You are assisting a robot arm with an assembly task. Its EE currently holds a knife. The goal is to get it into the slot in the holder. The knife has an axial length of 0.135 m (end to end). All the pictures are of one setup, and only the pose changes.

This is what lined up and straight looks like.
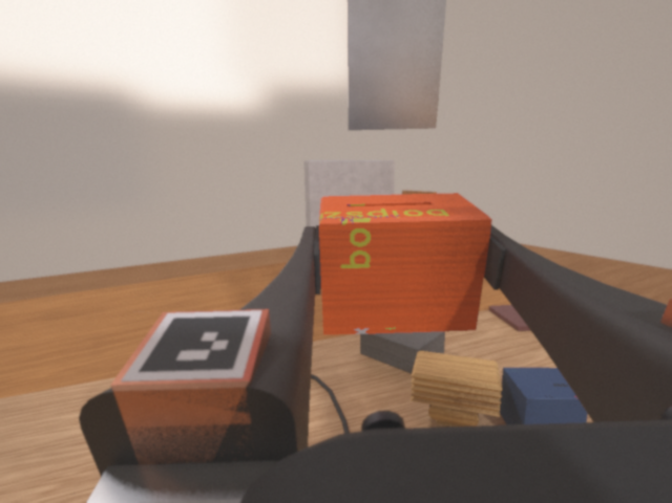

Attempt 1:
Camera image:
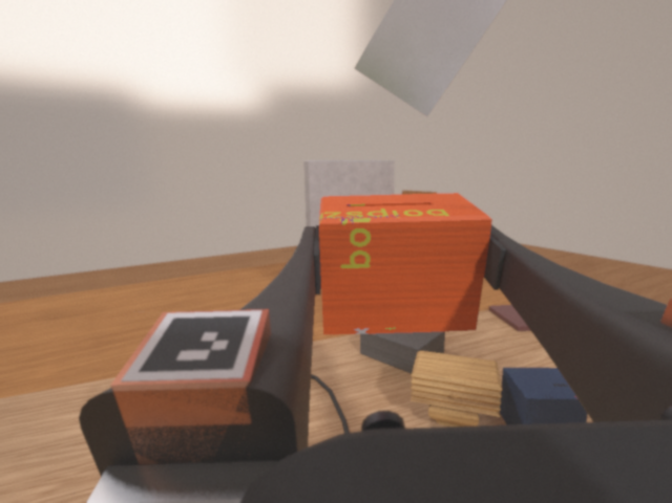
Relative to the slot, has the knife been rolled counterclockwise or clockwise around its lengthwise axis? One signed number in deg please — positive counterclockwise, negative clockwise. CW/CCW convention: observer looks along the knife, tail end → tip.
-18

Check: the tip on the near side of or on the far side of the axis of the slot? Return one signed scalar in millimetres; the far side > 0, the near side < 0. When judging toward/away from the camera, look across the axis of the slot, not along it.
2

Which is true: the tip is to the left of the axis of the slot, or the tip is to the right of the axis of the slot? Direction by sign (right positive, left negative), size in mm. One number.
-1

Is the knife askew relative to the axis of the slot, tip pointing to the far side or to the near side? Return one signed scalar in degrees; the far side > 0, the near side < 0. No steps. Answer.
-9

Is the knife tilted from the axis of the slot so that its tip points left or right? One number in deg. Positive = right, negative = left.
-33

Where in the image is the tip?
(390, 92)

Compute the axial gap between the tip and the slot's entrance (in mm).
35 mm

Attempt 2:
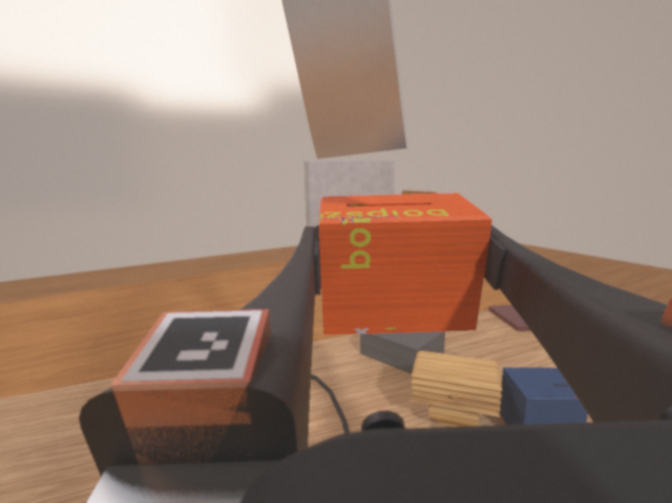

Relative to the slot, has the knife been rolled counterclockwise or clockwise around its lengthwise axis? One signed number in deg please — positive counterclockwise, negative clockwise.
-25

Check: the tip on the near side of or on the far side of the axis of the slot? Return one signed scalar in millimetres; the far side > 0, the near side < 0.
-15

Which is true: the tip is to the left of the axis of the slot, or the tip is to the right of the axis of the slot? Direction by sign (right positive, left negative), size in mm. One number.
-9

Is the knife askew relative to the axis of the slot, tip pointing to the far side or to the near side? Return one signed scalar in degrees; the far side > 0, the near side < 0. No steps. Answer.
3

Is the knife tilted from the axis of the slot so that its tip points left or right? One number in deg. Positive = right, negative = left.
10

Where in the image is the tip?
(360, 153)

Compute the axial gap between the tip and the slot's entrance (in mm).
19 mm

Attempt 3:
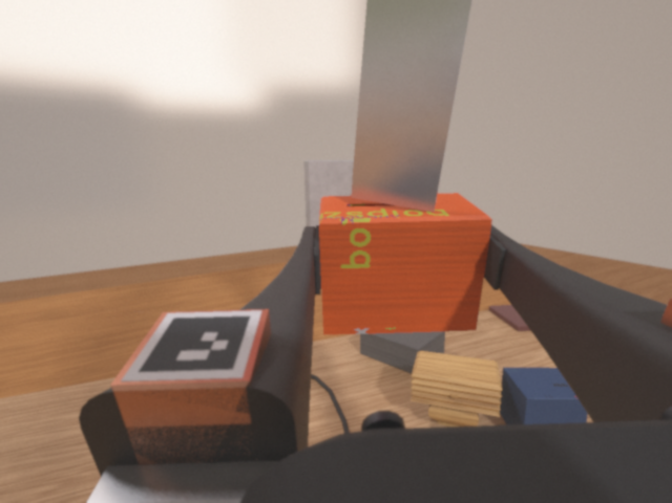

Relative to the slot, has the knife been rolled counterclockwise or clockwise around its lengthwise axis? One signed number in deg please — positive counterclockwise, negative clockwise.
-23

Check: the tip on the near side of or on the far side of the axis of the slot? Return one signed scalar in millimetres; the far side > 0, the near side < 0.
-5

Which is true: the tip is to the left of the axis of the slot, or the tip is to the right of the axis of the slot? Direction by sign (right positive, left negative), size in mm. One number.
1

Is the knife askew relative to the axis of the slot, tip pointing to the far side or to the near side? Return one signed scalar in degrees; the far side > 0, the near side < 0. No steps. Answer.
1

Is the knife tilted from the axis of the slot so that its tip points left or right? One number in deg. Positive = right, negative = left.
-5

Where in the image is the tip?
(391, 204)

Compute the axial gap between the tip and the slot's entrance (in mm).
1 mm

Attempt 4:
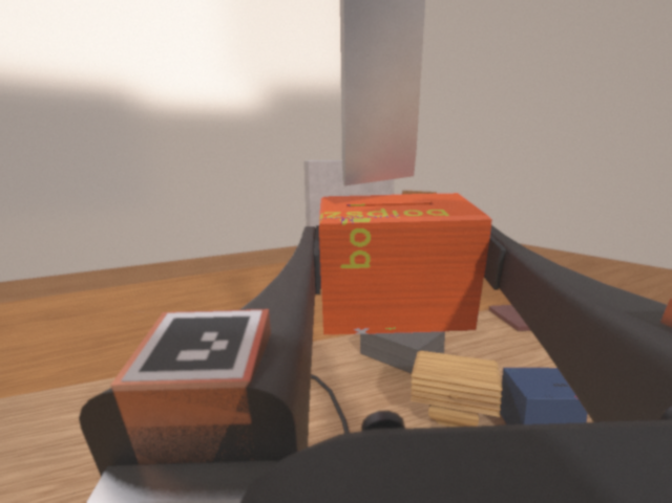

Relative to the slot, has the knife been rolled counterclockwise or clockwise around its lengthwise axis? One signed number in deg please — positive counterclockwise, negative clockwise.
27

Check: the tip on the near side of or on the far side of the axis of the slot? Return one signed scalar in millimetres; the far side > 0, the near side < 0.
1

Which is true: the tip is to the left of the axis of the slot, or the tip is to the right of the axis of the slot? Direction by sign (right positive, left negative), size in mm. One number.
-3

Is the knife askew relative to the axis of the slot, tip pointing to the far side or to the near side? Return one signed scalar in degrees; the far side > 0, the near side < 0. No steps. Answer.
0

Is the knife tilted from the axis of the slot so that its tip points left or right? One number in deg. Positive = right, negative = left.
0

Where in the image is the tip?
(380, 180)

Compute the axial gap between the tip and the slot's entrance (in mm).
8 mm

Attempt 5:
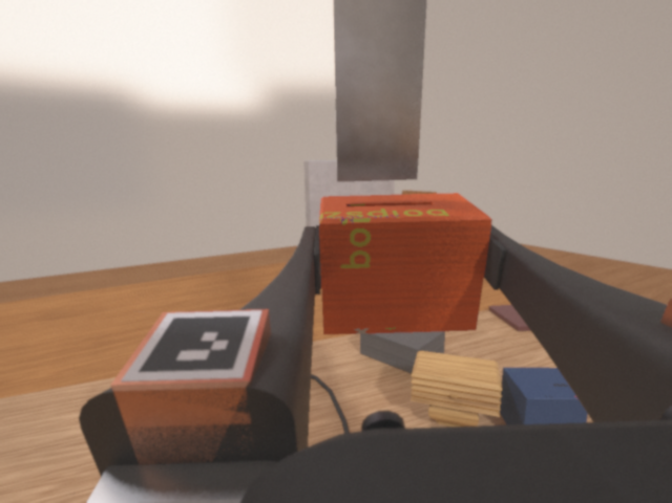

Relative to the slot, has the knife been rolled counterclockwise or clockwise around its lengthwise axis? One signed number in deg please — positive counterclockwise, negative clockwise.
1

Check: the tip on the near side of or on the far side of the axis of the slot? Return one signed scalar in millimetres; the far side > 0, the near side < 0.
4

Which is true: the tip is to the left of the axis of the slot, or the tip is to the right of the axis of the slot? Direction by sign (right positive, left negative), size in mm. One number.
-4

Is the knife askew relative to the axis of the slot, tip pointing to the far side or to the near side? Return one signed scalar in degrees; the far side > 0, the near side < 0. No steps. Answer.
-2

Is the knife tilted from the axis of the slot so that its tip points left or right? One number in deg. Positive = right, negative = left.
0

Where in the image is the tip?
(377, 180)

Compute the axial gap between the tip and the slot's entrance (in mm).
7 mm
